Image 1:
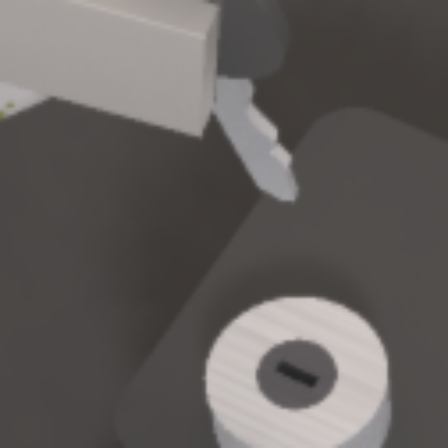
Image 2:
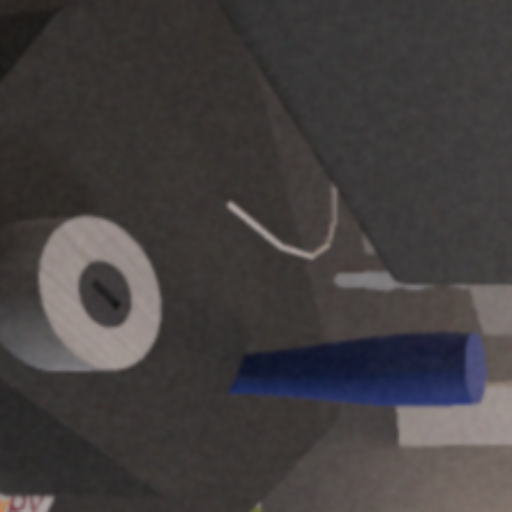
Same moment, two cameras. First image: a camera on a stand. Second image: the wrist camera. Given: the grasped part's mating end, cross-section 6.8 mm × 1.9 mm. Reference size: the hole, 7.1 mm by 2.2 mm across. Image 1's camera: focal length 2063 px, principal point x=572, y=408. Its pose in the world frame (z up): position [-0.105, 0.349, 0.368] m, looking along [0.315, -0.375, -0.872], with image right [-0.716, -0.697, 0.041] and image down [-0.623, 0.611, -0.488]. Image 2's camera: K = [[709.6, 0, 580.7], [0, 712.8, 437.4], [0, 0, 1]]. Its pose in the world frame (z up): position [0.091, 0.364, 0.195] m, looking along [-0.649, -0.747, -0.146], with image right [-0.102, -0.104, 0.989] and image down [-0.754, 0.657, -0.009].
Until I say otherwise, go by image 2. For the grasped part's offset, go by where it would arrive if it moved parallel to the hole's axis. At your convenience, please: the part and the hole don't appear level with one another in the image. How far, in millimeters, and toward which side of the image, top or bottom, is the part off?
Toward the top, 1 mm
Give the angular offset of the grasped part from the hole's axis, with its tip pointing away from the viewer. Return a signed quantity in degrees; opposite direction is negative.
13
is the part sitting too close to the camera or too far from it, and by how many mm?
too far from the camera, 3 mm
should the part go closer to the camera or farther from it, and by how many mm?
closer to the camera, 3 mm
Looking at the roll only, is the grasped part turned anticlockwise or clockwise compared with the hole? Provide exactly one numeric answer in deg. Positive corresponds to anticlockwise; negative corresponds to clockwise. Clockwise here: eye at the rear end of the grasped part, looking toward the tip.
13
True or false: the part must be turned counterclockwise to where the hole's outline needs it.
False
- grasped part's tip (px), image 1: x=289, y=194
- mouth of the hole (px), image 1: x=296, y=374
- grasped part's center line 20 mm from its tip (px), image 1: x=244, y=116
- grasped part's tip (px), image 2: x=337, y=279
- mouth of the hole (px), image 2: x=106, y=294
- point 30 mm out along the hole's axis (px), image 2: x=249, y=288
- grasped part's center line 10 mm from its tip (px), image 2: x=382, y=277
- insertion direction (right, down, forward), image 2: [-0.99, 0.01, 0.15]
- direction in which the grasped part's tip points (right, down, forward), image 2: [-0.93, -0.05, 0.35]
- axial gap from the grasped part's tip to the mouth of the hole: 46 mm
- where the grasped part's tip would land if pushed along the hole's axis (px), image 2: x=116, y=289
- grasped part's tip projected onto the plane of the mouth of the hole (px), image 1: x=312, y=364
